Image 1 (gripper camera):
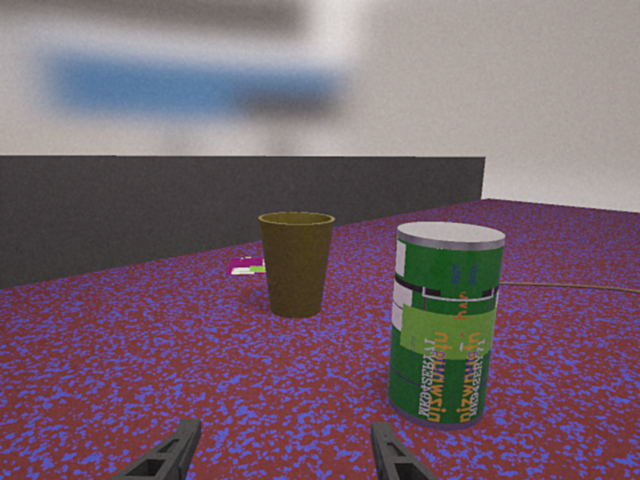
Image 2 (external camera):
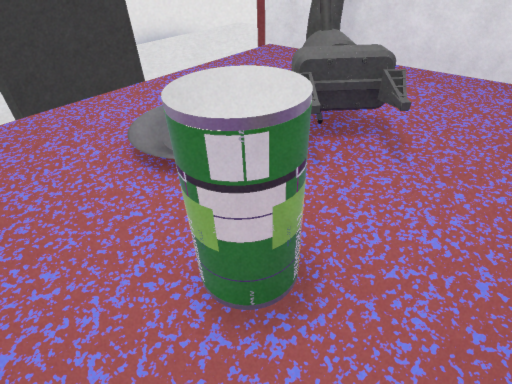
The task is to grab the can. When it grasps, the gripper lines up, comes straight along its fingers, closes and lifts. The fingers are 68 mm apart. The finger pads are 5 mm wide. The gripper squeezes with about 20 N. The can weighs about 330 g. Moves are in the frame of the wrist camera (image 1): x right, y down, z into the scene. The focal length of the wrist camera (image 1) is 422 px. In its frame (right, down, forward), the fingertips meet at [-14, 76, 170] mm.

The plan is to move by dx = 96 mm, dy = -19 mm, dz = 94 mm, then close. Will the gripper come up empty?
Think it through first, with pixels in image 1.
Open fingertips: [396, 330] and [504, 332]
Their height above the table: 61 mm
Way in: clear.
The fingers overlap it by 12 mm from their tips.
They meet a corner or a slope.
That's too steep for friction to hold.
Answer: Yes.

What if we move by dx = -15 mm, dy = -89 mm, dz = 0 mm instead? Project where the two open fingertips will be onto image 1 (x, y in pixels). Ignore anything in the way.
[164, 207] and [333, 210]

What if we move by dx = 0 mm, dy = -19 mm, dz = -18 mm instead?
[187, 396] and [376, 399]

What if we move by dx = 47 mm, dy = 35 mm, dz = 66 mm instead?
[318, 437] and [440, 439]

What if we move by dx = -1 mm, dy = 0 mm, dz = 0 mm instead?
[198, 427] and [366, 430]
